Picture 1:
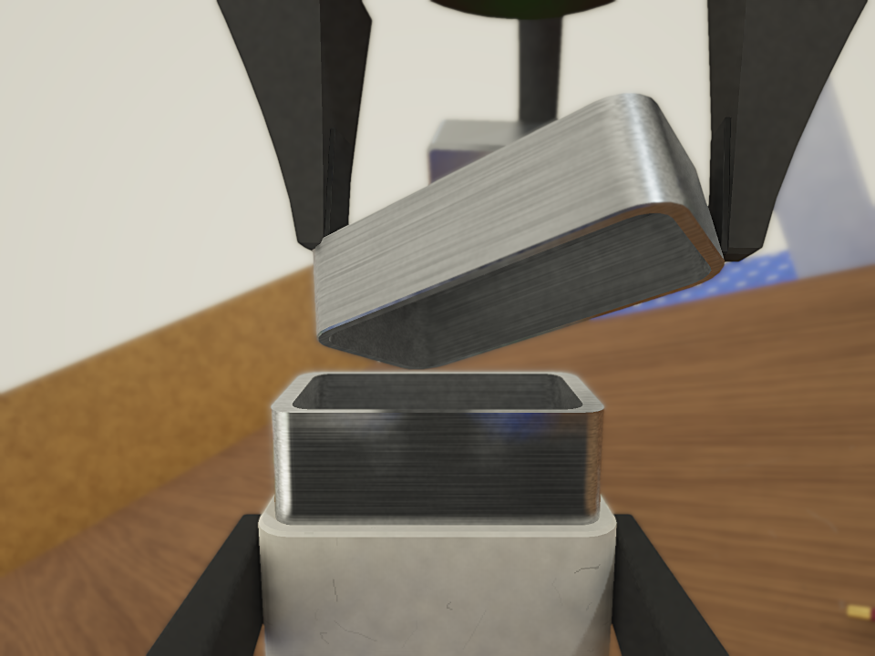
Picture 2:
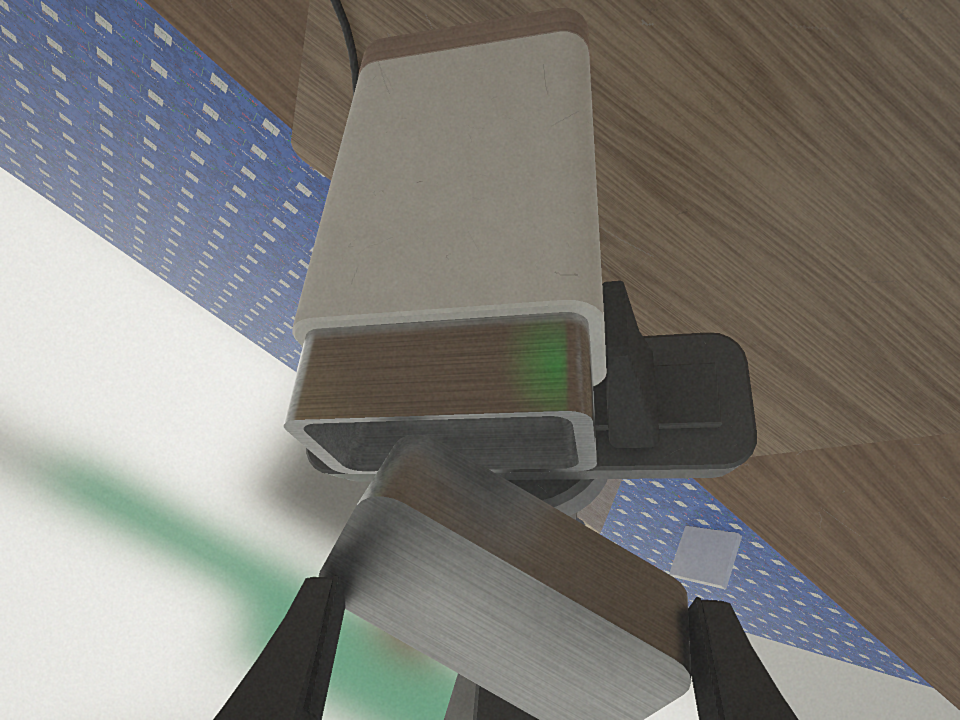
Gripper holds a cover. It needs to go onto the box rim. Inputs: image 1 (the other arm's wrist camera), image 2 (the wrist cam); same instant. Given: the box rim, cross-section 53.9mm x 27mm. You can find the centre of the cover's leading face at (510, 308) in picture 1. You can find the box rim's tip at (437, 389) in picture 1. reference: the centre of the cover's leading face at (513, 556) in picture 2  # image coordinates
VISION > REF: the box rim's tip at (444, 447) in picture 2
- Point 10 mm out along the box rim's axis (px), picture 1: (437, 333)
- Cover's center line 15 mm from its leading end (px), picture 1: (496, 222)
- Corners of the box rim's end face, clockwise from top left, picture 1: (301, 371), (573, 371), (610, 412), (264, 412)
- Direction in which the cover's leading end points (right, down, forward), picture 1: [0.11, 0.93, -0.35]
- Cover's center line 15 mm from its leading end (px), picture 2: (493, 626)
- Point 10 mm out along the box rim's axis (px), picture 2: (439, 501)
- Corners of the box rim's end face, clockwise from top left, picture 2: (274, 420), (591, 410), (597, 471), (337, 474)
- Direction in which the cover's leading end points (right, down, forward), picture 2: [0.26, -0.49, 0.83]
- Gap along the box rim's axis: 16 mm
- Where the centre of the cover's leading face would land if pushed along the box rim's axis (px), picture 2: (516, 471)
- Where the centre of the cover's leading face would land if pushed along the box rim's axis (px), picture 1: (508, 412)
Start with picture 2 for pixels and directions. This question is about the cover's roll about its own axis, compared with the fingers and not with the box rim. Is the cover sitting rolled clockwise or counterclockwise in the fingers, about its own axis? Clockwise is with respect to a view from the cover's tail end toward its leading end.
Clockwise
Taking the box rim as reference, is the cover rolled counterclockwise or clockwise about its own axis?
Clockwise
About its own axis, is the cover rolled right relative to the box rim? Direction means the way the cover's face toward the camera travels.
Yes
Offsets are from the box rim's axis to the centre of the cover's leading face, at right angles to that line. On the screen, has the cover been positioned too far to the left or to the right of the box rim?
It has been positioned too far to the right.
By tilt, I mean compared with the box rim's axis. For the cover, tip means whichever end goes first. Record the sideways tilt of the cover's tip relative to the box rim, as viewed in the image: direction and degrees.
Right, 12.7°
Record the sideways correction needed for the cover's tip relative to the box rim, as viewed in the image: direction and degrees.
Left, 12.7°
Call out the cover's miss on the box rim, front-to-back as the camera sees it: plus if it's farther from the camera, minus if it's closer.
+10 mm
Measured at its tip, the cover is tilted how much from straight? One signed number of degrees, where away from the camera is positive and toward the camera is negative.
+28.3°
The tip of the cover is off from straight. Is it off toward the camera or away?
away
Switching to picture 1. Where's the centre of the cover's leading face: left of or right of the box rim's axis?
Right
